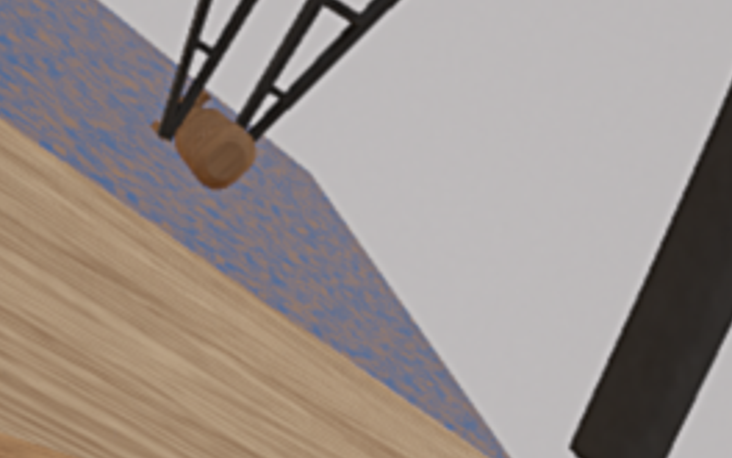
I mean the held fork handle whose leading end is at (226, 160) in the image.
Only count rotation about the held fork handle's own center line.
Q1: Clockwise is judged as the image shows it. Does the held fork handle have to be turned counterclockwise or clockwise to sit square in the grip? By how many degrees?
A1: 17 deg counterclockwise
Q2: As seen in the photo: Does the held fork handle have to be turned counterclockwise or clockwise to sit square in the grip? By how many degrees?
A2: 17 deg counterclockwise
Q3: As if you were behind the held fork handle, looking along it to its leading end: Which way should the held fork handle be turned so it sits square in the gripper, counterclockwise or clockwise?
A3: clockwise
